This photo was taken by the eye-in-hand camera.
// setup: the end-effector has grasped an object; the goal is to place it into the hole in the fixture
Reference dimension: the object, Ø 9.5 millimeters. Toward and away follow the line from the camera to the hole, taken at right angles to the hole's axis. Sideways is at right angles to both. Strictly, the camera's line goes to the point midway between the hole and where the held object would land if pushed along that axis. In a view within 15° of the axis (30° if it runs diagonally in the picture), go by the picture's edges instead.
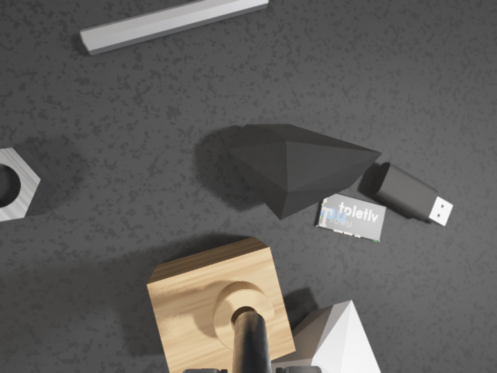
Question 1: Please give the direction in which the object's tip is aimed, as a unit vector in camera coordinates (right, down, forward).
[0.00, -0.11, 0.99]

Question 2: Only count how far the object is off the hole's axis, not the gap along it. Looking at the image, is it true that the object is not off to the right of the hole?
No

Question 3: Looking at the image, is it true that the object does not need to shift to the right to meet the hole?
Yes

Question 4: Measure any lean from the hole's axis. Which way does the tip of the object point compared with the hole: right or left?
Right

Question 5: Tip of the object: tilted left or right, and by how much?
Right by 13°

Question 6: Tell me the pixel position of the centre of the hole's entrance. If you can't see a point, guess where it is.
(245, 320)

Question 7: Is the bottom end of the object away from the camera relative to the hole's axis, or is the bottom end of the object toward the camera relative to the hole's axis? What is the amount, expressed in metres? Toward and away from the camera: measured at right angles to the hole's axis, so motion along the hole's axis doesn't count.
Toward, 0.0025 m

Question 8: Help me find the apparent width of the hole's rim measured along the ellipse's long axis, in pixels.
31 px

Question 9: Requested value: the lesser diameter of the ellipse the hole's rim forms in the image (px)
28 px

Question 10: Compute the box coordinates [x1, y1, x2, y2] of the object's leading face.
[237, 312, 262, 336]

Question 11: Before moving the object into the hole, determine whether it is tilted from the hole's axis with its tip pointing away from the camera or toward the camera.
Toward

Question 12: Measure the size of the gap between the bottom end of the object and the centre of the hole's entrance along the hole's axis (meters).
0.0084 m

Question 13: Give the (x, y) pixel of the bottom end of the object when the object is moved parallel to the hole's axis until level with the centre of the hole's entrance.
(245, 312)

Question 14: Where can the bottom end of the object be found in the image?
(250, 324)

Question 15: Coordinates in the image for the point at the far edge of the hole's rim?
(250, 333)

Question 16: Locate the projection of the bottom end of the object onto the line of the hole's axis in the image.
(250, 333)

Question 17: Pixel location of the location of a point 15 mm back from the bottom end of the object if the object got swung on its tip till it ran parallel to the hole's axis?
(262, 352)

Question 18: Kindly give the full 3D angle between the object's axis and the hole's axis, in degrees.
13 degrees
